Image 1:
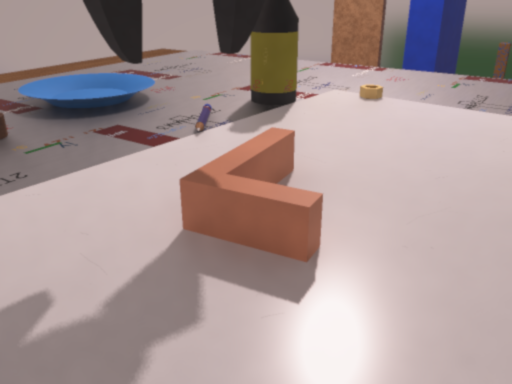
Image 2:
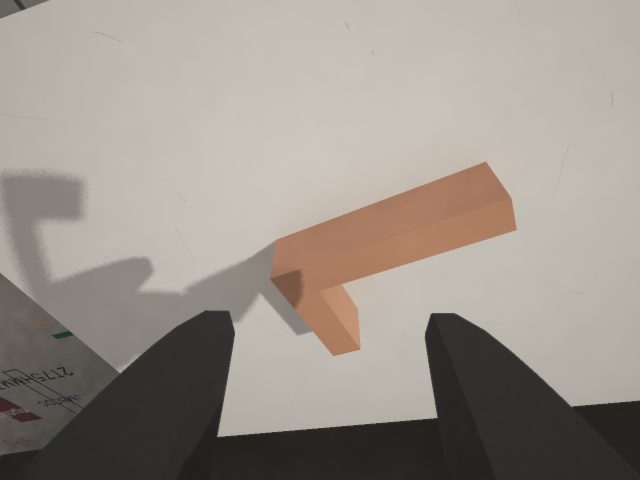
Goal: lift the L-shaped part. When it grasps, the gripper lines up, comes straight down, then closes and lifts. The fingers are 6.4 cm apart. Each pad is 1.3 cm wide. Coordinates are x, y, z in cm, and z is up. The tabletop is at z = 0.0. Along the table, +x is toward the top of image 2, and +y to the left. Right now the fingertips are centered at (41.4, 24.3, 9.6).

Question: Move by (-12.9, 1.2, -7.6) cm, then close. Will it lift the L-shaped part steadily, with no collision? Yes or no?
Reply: No

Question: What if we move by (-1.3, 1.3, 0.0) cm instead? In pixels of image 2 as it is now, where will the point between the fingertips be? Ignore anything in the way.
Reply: (290, 343)

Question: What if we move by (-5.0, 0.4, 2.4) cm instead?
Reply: (314, 457)

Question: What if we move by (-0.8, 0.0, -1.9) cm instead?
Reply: (329, 294)

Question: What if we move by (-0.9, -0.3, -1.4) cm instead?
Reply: (337, 306)

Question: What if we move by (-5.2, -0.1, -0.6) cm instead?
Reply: (329, 385)

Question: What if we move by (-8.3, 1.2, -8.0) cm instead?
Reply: (308, 299)

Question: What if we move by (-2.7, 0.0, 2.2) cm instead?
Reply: (327, 427)
